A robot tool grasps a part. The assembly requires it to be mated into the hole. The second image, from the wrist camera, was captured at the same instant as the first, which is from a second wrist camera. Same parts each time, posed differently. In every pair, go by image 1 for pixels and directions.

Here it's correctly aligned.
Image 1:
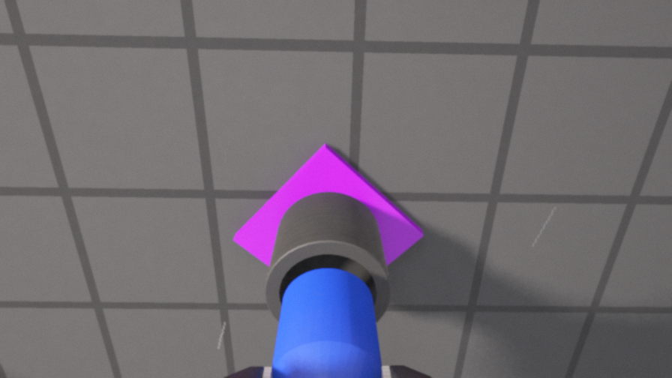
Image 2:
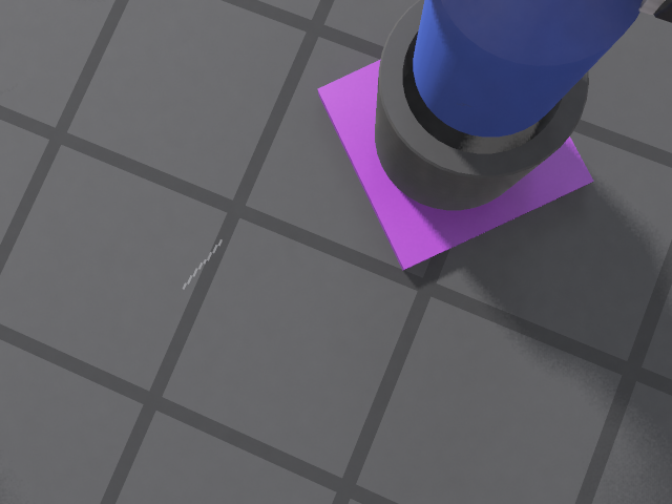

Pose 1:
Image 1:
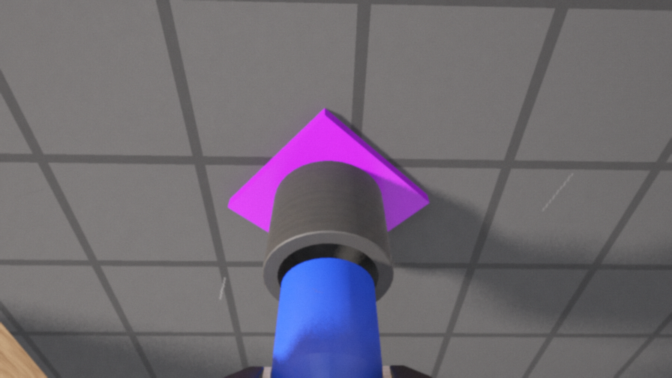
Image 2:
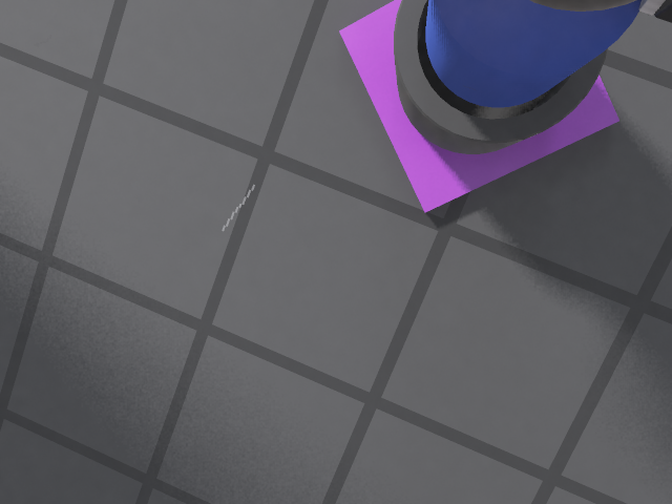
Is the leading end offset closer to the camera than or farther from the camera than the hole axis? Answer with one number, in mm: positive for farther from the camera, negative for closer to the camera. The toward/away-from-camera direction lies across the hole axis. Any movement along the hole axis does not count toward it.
0.1
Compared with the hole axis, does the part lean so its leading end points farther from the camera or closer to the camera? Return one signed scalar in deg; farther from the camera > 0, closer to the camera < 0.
0
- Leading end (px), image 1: (327, 287)
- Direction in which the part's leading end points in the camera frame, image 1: [-0.01, -0.63, 0.78]
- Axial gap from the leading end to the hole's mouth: 3.3 mm

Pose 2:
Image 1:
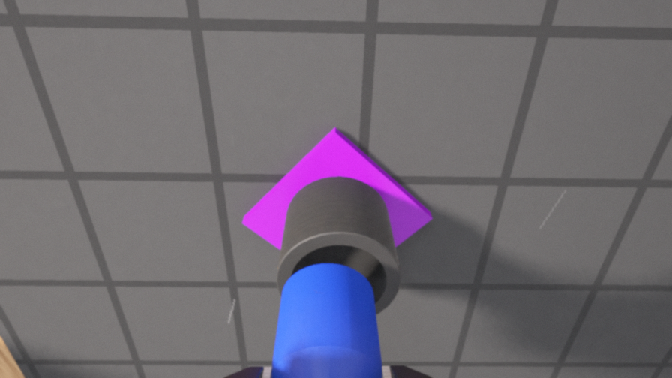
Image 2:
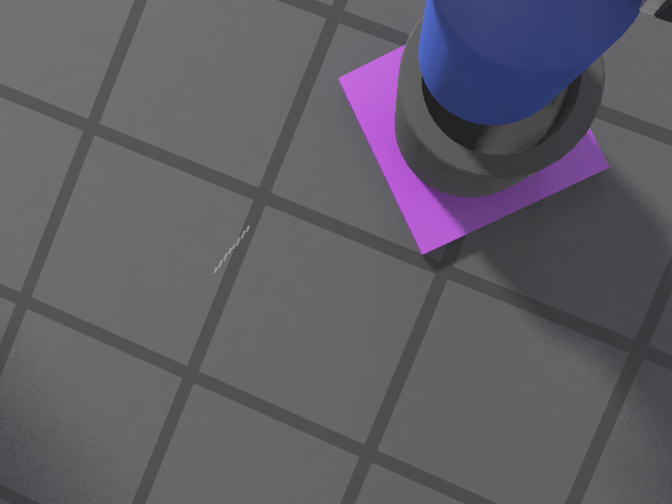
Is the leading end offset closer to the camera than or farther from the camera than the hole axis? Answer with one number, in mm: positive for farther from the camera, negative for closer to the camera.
-1.2
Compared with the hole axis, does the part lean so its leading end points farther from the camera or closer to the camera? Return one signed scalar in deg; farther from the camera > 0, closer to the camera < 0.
0
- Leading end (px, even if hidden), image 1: (327, 297)
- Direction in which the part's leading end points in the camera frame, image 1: [-0.01, -0.51, 0.86]
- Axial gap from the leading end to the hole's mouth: 7.0 mm

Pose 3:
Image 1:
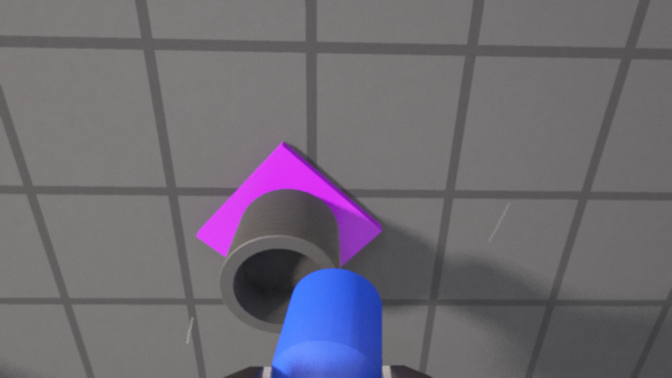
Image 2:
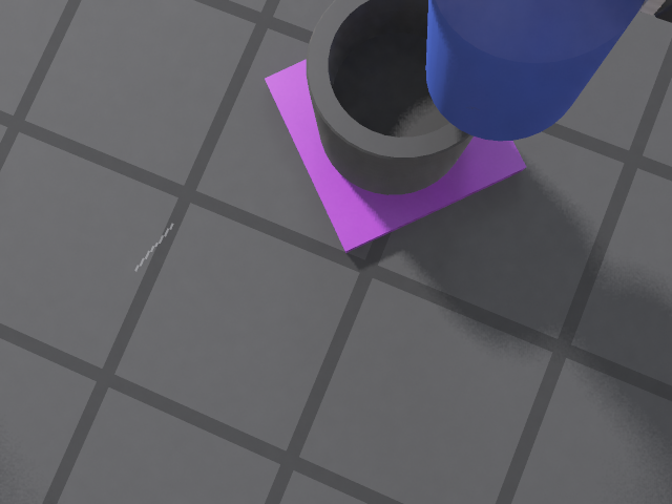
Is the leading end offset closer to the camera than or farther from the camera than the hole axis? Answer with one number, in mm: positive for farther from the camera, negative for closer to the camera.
-2.1
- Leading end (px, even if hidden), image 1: (336, 304)
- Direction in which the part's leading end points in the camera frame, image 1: [0.10, -0.42, 0.90]
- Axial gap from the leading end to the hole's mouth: 8.6 mm
